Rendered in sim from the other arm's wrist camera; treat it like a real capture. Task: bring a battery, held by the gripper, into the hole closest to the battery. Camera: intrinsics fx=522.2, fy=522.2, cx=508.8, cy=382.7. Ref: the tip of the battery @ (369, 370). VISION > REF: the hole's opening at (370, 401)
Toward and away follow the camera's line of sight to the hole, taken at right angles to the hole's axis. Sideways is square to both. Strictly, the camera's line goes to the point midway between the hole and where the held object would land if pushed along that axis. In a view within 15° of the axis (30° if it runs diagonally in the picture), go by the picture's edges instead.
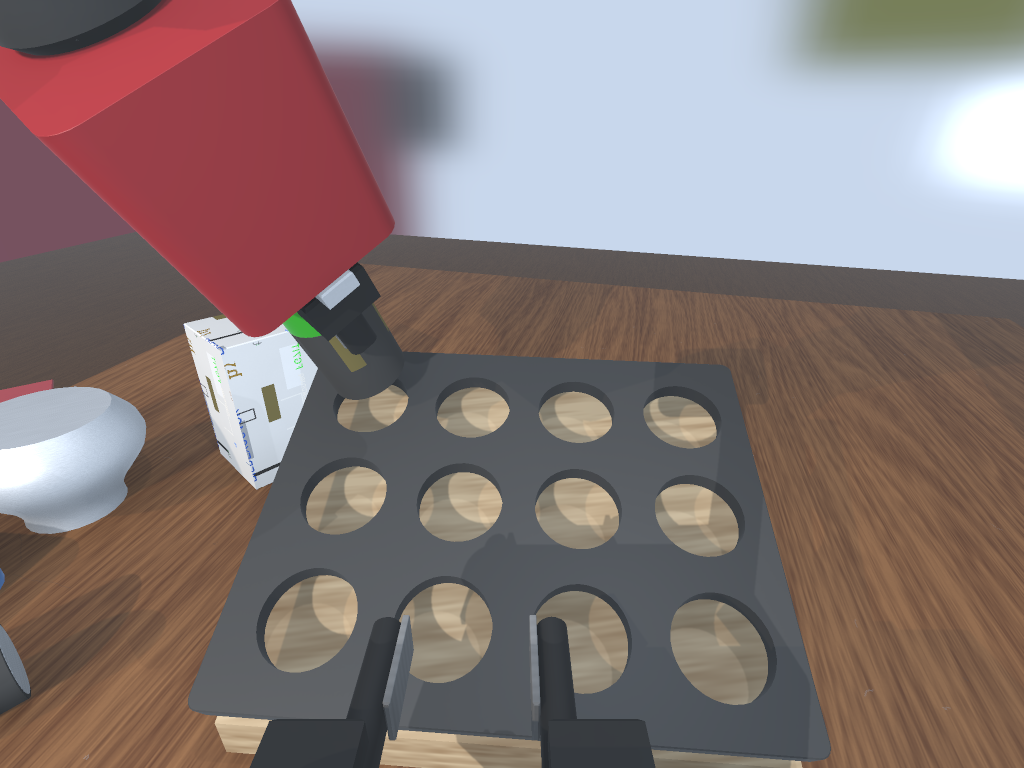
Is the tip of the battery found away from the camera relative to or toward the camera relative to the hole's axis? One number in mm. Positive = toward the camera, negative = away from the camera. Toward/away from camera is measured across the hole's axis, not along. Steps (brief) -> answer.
Tip at (369, 370), hole at (370, 401)
Gap along the axis ≈ 14.4 mm
Pushed straight in, it lands at (376, 390)
Its miss has a component of 8.2 px away from the camera
Scale that way ≈ 1.67 px/mm
Offset = 8.2 / 1.67 = 4.9 mm
Final answer: -4.9

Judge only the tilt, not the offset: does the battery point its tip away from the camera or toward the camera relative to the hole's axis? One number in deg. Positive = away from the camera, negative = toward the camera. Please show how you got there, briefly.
Tip at (369, 370)
10 mm back along its center line: (359, 355)
If it were straight, that would be at (364, 355)
The difference has a component of 1.8 px away from the camera
At about 1.68 px/mm, that's 1.8 / 1.68 = 1.1 mm
Its rear end leans asin(1.1 / 10) = 6° that way, so its tip points toward the camera
Final answer: -6
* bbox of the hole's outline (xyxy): [333, 373, 408, 432]
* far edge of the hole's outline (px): (362, 375)
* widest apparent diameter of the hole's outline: 77 px
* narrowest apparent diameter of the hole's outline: 57 px
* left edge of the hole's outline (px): (333, 413)
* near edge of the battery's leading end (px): (377, 395)
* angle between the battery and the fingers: 11°
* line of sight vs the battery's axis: 51°
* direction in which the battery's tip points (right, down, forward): [0.25, 0.63, 0.74]
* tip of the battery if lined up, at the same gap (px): (363, 381)
